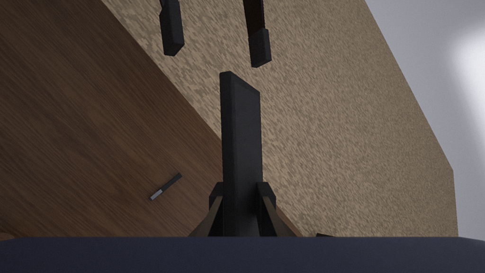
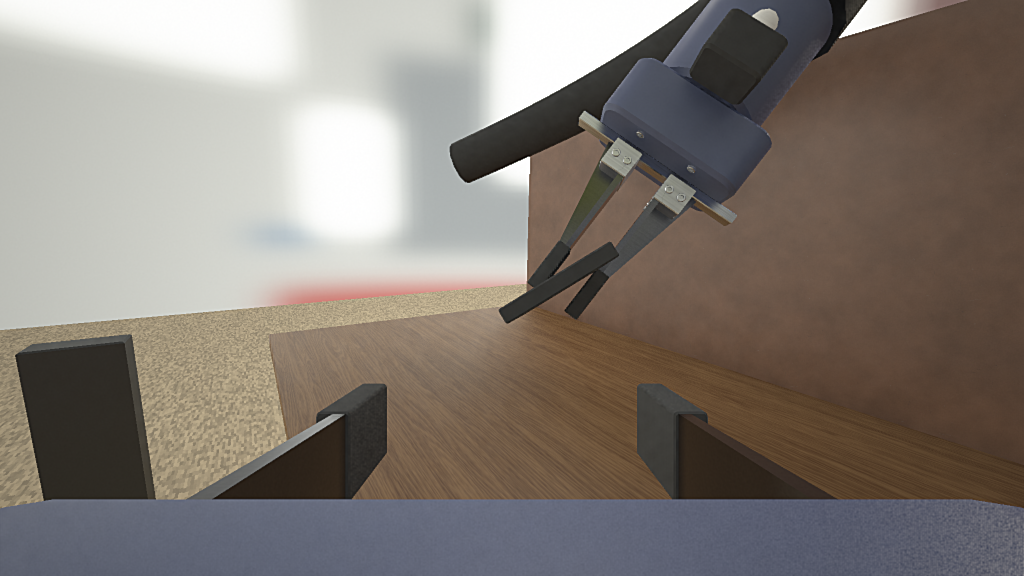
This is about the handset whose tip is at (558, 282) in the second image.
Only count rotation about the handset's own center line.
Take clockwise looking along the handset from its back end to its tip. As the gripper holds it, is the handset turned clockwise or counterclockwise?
counterclockwise
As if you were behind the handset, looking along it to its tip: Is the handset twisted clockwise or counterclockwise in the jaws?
counterclockwise
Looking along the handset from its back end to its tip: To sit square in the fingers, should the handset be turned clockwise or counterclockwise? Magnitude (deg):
clockwise, 21°
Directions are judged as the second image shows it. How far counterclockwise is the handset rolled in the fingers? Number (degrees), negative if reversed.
-21
